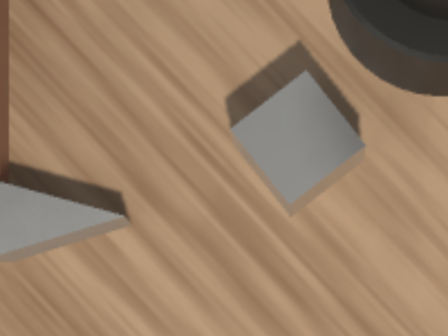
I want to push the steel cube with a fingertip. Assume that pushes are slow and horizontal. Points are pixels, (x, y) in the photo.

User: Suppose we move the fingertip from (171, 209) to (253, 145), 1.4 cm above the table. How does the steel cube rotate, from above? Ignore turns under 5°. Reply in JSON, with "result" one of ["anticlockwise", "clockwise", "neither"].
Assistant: {"result": "clockwise"}
